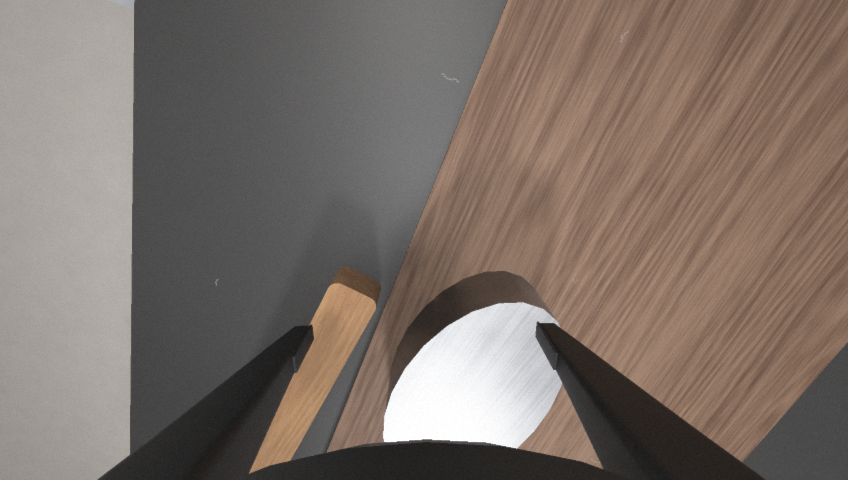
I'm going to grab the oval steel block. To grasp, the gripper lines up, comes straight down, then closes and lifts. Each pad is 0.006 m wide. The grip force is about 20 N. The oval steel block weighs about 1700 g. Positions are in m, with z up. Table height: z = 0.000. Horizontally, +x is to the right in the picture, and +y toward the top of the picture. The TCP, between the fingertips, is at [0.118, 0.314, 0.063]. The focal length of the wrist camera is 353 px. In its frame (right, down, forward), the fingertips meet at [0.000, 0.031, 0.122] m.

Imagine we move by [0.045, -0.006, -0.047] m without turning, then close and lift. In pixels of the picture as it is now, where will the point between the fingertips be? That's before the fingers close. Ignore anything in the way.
[517, 287]

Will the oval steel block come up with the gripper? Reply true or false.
false
